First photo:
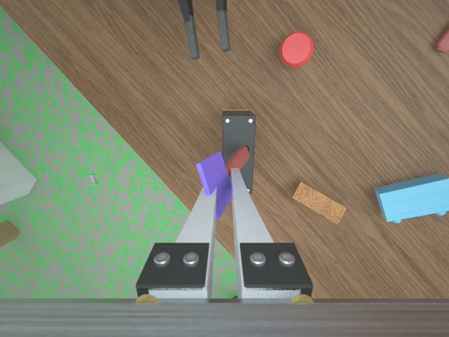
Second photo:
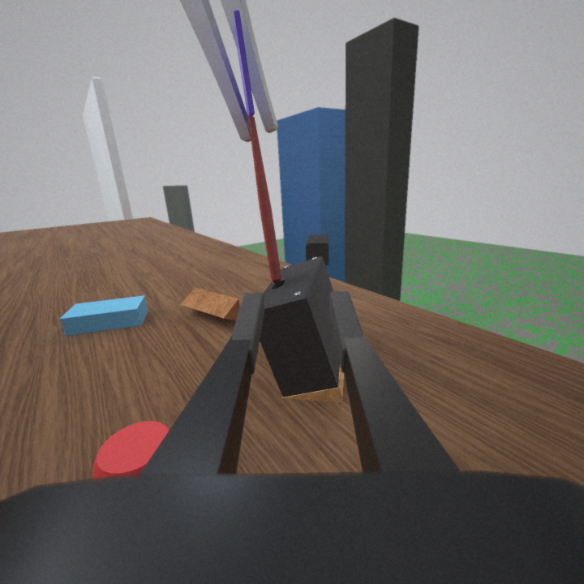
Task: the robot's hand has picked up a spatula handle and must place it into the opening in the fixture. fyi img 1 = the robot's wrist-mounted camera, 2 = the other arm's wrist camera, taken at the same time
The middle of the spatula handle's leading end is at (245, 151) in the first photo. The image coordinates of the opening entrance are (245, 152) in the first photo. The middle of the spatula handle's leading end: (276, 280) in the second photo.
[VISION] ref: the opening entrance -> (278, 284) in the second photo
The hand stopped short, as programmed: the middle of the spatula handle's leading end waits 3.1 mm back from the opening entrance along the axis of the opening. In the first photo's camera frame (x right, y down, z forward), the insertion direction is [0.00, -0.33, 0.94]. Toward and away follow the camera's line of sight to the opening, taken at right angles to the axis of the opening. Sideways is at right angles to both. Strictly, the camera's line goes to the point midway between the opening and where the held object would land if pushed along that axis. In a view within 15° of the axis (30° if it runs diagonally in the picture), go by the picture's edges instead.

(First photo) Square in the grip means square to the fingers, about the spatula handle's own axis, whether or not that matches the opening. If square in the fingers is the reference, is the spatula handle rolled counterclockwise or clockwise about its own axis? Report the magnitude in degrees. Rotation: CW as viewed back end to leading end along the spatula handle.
17° counterclockwise

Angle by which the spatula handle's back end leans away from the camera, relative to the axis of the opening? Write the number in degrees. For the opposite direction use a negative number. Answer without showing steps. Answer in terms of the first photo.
-11

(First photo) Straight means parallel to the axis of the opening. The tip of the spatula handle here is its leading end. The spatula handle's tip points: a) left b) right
b

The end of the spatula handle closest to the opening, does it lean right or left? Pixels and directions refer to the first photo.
It leans right.

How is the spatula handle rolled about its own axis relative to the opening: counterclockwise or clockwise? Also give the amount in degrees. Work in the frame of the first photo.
18° counterclockwise

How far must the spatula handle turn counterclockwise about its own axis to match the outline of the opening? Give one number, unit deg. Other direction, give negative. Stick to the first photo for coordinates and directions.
-18
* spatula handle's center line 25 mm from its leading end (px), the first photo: (242, 155)
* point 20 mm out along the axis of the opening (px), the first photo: (247, 157)
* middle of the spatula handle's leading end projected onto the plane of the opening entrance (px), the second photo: (278, 285)
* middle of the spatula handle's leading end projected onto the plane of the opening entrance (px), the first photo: (245, 151)

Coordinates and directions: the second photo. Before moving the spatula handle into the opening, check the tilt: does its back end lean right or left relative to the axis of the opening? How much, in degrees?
11° right

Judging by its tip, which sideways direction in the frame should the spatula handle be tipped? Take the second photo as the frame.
Right
